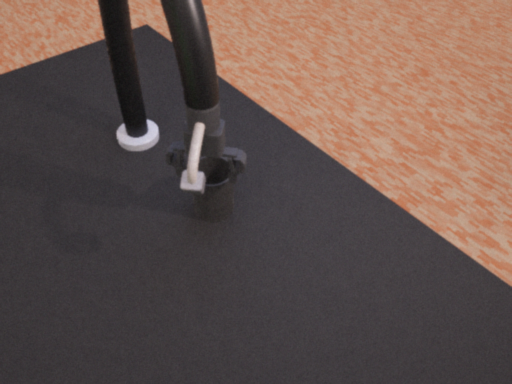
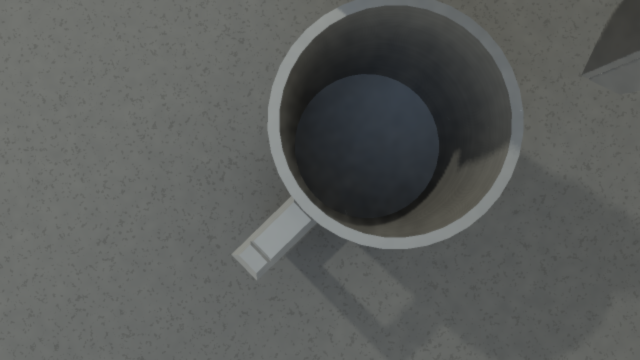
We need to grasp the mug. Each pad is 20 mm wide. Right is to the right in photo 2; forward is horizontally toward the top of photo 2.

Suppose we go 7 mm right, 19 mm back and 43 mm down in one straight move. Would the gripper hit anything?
Yes.
